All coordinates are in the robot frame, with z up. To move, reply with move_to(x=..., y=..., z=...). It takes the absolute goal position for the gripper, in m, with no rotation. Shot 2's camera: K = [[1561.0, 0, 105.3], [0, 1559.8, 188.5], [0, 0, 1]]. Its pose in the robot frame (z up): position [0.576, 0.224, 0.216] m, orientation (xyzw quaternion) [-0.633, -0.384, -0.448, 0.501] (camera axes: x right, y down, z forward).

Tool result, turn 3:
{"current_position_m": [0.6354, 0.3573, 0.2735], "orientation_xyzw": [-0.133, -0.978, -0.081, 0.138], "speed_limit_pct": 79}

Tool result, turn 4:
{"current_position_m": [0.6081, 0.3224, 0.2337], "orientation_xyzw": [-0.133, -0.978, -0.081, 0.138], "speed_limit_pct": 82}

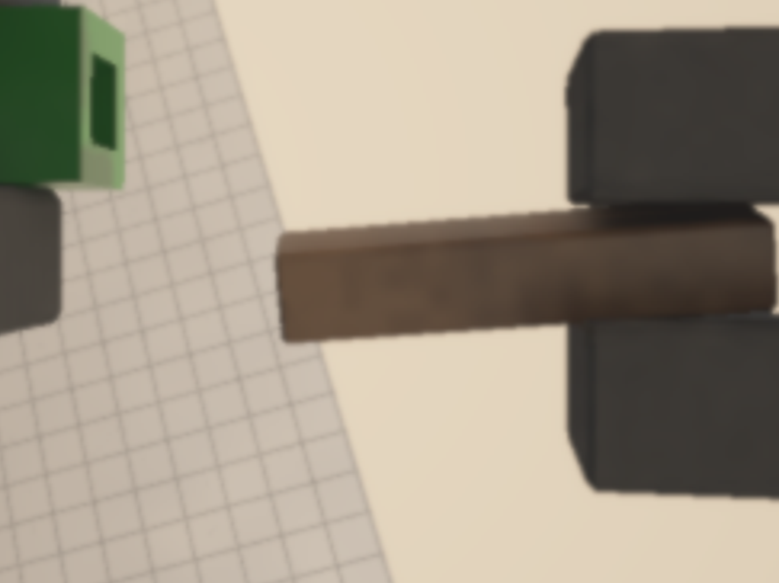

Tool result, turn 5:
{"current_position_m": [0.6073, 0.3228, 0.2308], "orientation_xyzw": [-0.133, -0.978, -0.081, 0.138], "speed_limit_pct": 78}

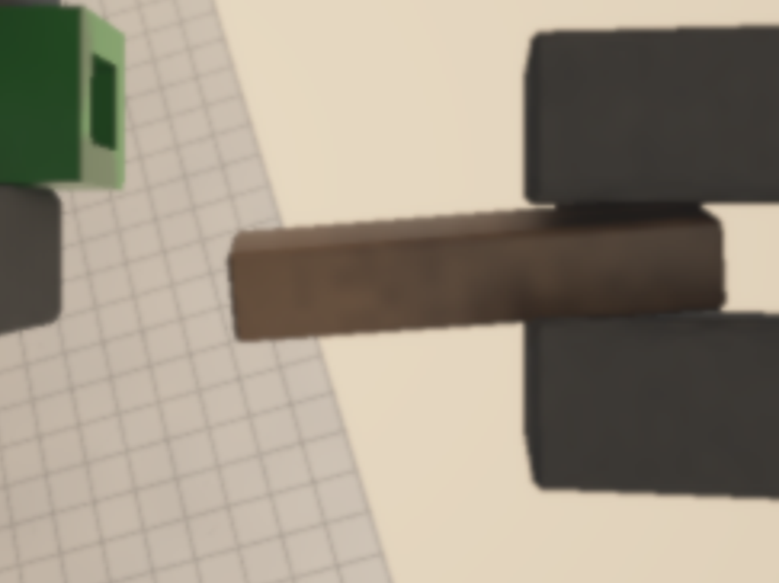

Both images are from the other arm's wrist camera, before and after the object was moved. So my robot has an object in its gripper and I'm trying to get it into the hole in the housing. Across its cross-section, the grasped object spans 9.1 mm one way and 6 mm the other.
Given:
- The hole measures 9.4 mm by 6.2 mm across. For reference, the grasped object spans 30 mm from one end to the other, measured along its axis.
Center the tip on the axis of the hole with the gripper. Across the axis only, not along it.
move_to(x=0.5964, y=0.3280, z=0.2346)
